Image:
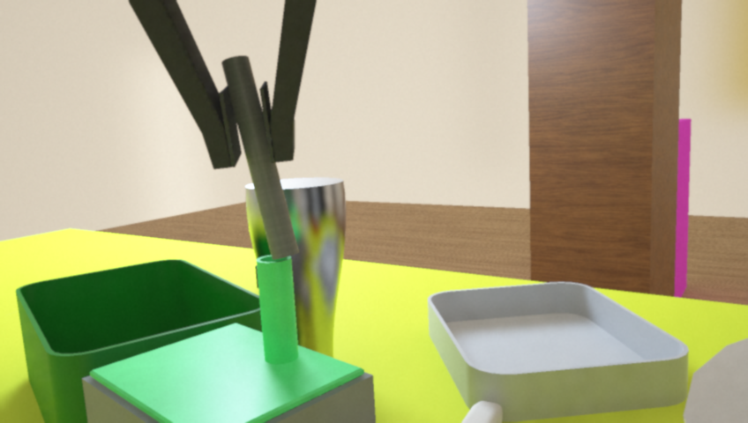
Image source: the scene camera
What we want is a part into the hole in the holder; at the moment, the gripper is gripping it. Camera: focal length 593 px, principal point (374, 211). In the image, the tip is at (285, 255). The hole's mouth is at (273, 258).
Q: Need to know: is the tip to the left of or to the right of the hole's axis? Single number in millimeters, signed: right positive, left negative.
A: +5.3
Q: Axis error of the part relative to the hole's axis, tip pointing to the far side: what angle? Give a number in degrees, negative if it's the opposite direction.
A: -7
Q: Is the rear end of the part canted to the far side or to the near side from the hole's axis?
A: Far side
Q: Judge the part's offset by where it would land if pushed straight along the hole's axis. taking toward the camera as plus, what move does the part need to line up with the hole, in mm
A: -4.1 mm
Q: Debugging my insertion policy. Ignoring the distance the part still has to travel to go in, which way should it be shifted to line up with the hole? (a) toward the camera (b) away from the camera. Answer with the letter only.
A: b
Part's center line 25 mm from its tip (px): (271, 200)
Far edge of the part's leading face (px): (285, 254)
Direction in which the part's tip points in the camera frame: [0.24, 0.97, 0.07]
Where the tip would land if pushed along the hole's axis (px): (286, 259)
